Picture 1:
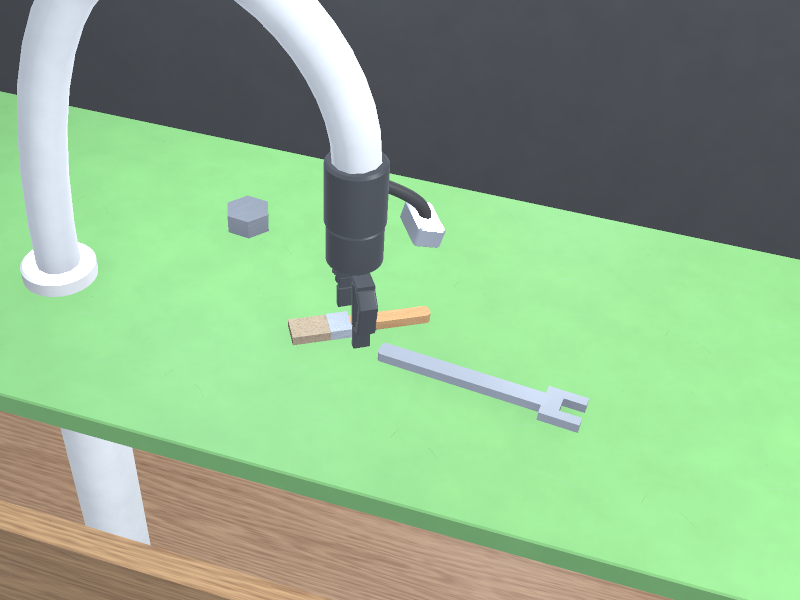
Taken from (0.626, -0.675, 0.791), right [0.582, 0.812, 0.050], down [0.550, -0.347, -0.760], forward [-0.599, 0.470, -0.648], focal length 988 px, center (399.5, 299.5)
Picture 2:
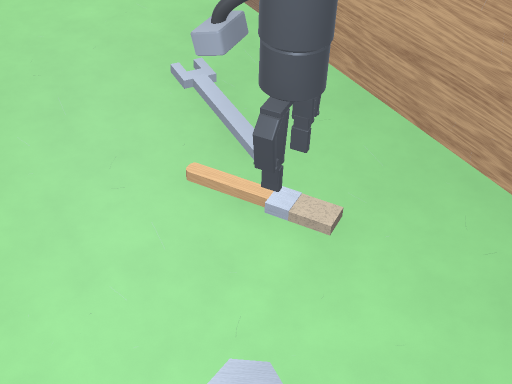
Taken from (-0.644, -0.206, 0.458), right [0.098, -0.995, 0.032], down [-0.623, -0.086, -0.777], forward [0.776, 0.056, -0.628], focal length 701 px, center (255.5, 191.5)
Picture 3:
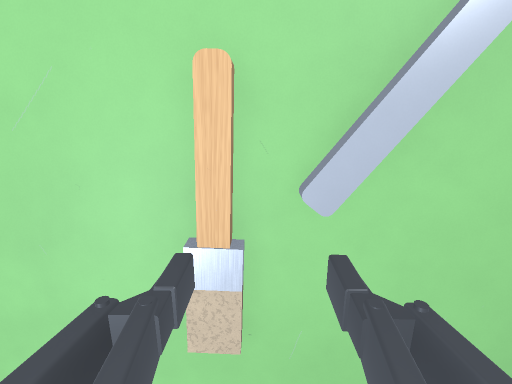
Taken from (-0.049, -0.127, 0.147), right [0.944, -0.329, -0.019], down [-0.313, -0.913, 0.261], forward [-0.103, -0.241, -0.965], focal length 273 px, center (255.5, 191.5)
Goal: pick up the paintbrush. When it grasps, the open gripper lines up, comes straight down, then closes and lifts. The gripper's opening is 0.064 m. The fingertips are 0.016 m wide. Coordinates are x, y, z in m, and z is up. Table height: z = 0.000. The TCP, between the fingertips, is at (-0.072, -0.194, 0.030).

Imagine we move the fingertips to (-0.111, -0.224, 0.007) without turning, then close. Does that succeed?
Yes

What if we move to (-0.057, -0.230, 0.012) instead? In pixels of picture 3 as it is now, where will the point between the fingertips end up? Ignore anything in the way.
(306, 299)

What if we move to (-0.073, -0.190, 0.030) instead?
(256, 265)
